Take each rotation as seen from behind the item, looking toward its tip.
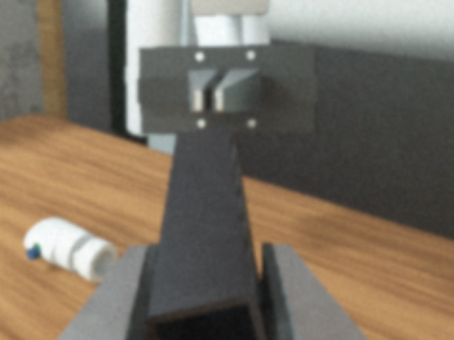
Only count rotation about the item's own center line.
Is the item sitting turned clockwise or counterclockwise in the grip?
Counterclockwise
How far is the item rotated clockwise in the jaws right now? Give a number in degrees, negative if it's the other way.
-14
